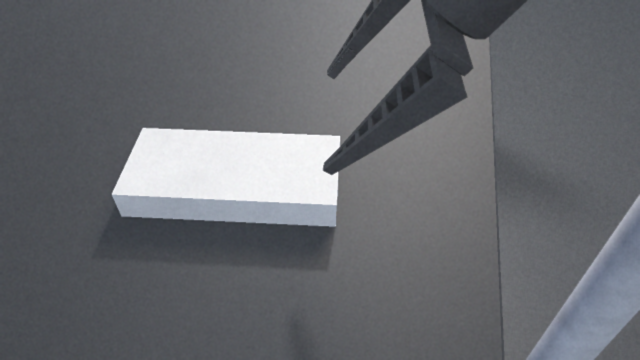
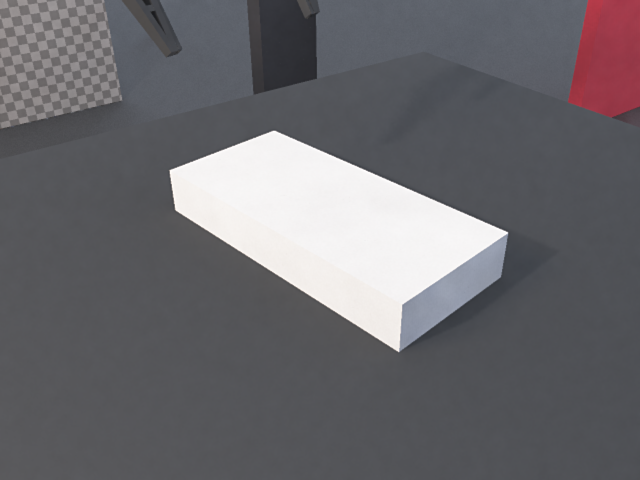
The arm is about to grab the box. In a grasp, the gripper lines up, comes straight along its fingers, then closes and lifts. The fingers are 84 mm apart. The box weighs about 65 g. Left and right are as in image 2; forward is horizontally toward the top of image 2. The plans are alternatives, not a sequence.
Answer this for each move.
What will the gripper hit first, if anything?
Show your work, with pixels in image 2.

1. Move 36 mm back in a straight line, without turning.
Path of the gripper's tip: (249, 32) to (243, 55)
Height above the table: 85 mm to 85 mm
Nothing is in the way.
Answer: Nothing

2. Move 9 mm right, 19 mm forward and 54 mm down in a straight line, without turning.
Path of the gripper's tip: (249, 32) to (274, 118)
Height above the table: 85 mm to 31 mm
Nothing is in the way.
Answer: Nothing

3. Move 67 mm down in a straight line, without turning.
Path of the gripper's tip: (249, 32) to (257, 153)
Height above the table: 85 mm to 18 mm
After 60 mm, a finger hits the box at (183, 171).
Answer: The box
